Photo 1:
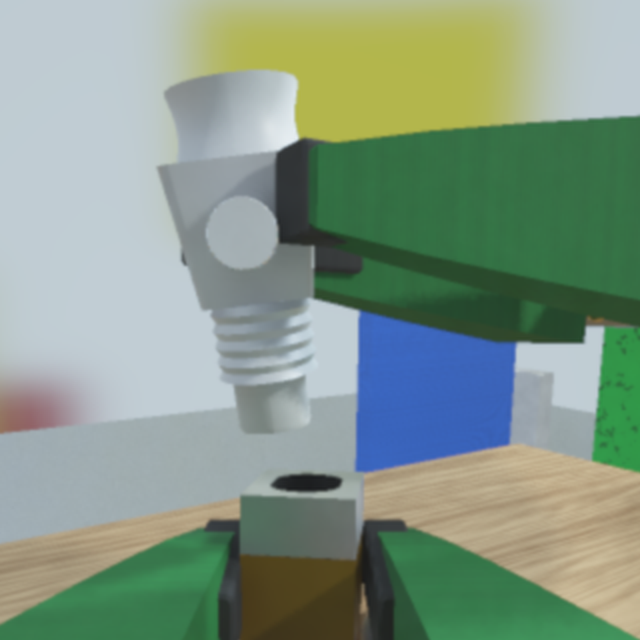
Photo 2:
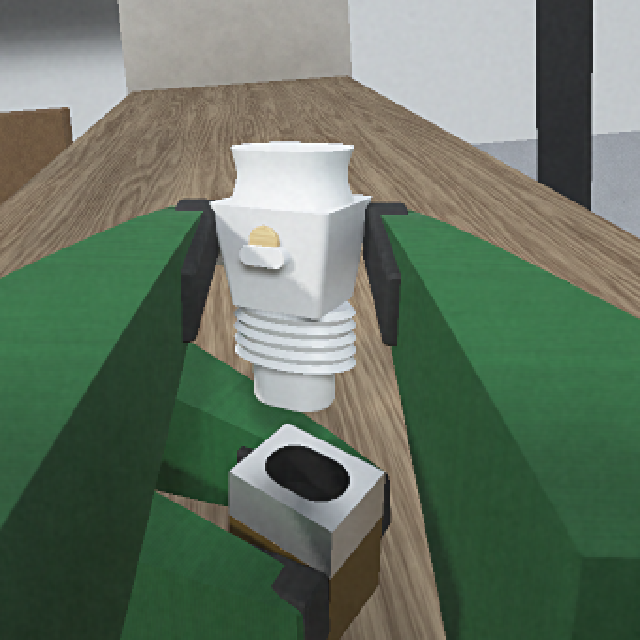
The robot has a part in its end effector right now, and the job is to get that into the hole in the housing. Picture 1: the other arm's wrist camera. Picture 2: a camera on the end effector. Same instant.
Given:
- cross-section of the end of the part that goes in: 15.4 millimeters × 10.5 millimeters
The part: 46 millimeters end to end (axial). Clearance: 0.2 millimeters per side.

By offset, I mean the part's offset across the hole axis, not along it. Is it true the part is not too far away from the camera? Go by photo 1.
Yes
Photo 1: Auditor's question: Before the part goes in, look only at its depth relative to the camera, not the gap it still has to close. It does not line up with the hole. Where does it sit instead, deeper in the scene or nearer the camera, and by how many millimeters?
Nearer the camera, 5.4 mm
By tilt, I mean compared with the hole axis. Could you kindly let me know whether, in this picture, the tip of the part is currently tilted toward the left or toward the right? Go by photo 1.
The tip is tilted toward the right.
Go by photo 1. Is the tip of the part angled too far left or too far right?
Too far right
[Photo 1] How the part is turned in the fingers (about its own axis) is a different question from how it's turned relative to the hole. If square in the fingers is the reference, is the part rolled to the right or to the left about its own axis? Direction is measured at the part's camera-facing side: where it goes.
left
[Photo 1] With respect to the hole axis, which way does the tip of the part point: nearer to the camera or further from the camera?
further
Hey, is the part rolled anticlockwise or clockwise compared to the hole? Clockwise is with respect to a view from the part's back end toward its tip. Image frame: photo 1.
anticlockwise
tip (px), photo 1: (275, 422)
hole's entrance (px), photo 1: (307, 482)
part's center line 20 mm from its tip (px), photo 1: (257, 286)
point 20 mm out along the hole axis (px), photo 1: (308, 355)
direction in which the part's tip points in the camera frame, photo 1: [0.12, 0.97, 0.22]
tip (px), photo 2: (294, 396)
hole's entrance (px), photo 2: (307, 471)
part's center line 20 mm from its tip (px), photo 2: (293, 288)
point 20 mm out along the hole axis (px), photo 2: (309, 369)
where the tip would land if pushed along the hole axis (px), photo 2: (293, 445)
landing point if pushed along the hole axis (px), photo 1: (275, 489)
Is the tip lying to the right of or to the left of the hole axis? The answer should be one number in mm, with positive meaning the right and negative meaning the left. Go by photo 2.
-2.6
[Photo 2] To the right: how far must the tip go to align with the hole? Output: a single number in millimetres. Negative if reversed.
2.6
